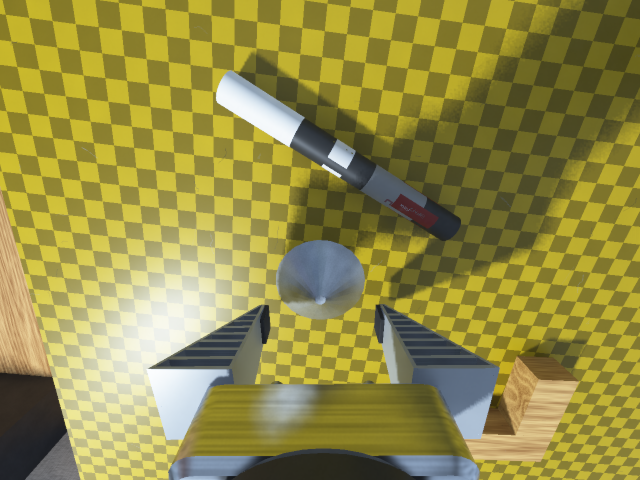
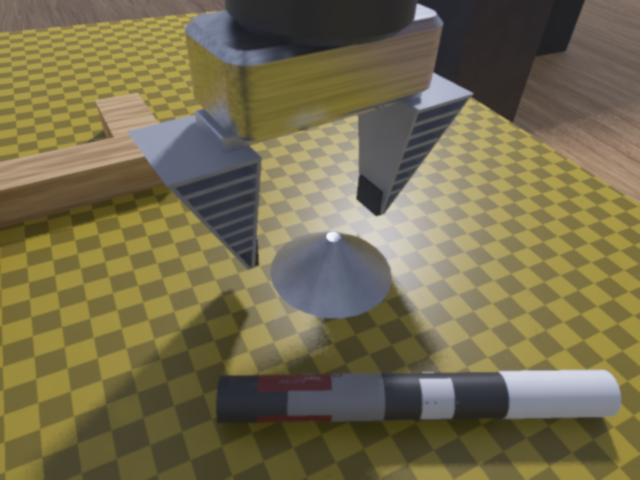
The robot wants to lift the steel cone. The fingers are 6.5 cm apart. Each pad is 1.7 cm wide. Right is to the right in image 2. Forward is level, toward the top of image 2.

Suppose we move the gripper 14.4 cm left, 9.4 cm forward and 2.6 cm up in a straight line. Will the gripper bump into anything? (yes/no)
no
